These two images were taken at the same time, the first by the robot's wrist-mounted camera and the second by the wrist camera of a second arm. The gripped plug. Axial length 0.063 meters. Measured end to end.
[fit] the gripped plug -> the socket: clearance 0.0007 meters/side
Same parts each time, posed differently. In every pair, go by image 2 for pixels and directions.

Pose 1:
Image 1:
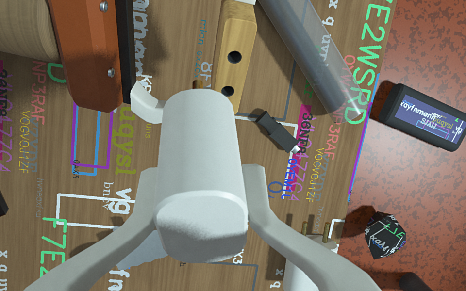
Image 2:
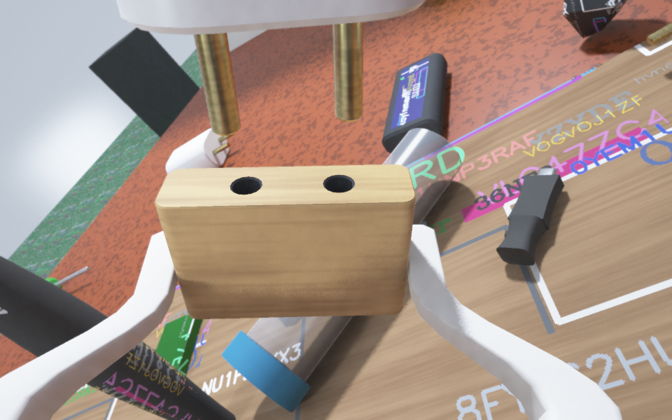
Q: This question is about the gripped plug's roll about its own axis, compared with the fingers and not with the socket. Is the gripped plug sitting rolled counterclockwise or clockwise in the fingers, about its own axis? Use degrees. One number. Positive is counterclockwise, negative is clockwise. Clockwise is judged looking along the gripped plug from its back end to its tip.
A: 0
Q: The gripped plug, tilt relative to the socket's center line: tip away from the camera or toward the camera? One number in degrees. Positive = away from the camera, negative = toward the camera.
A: -3
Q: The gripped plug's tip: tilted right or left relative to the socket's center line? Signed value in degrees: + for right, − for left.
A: +1

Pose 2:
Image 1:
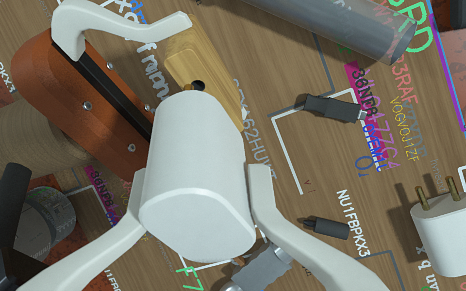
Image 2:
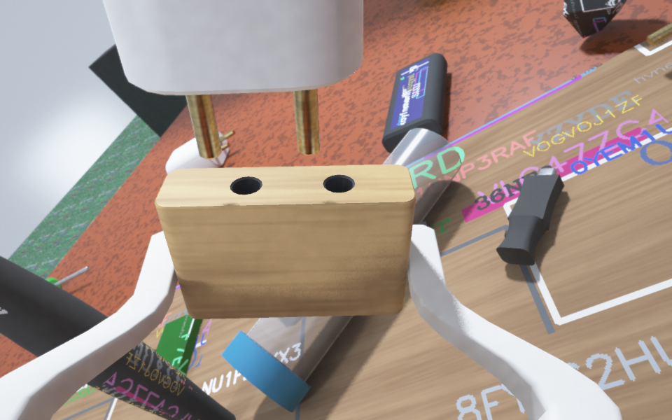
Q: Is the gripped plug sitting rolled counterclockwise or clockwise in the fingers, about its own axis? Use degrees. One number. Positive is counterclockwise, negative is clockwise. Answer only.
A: +26
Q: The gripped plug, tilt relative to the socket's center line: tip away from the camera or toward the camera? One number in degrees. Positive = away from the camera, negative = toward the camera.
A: -1
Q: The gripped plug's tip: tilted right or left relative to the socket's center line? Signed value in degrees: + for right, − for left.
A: +1

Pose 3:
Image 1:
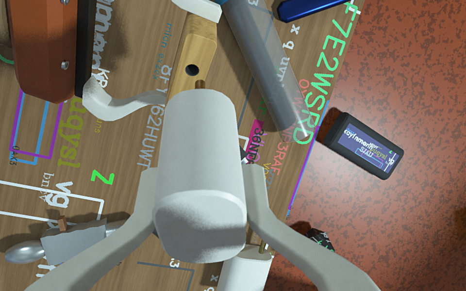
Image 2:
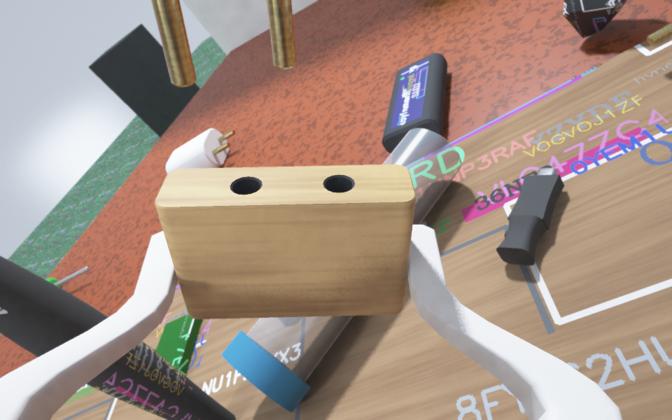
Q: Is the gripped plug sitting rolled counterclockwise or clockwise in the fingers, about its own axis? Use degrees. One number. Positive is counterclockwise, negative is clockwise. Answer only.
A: 0
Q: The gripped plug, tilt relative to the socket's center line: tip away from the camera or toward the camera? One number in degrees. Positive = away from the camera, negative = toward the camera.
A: -1
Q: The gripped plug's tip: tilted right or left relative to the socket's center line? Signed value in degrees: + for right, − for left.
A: +1
